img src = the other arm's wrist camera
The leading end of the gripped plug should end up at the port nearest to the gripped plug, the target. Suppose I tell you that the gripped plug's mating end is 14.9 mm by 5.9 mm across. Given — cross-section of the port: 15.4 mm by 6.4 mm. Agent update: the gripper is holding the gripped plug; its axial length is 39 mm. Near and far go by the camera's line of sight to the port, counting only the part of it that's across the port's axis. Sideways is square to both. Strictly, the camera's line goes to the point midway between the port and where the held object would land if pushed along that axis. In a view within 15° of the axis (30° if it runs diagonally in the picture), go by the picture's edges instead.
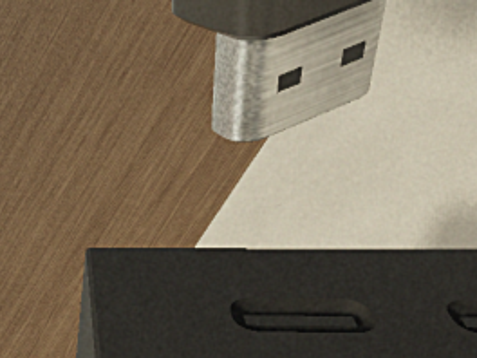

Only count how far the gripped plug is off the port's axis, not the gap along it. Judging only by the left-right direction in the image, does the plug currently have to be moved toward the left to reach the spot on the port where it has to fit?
No

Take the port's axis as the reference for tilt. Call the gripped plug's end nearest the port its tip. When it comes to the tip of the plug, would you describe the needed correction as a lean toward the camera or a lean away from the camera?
Toward

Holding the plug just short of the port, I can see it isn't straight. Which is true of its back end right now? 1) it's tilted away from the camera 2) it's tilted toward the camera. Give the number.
2

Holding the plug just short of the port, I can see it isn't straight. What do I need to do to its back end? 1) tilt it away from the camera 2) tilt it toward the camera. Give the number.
1

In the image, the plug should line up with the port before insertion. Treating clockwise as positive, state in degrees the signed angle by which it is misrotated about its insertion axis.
-28.5°

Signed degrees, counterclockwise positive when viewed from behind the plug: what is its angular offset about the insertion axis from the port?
+28.5

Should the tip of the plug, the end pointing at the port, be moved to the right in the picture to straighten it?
No
